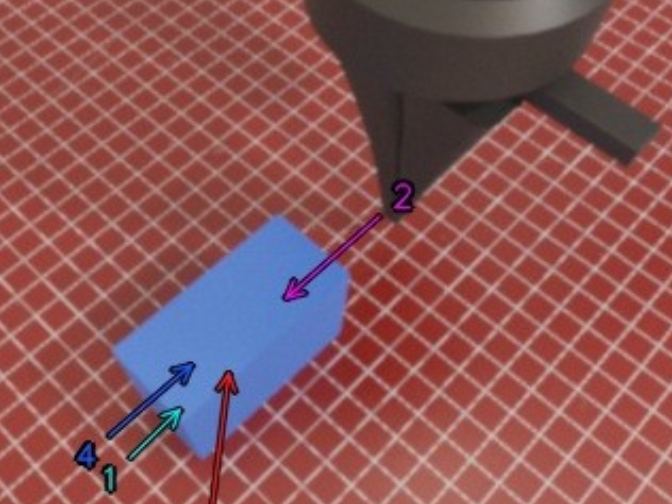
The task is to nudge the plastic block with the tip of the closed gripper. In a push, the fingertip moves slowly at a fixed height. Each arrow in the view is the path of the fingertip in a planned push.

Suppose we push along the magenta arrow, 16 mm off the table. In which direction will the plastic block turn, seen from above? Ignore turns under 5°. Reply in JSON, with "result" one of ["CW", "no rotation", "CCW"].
{"result": "no rotation"}
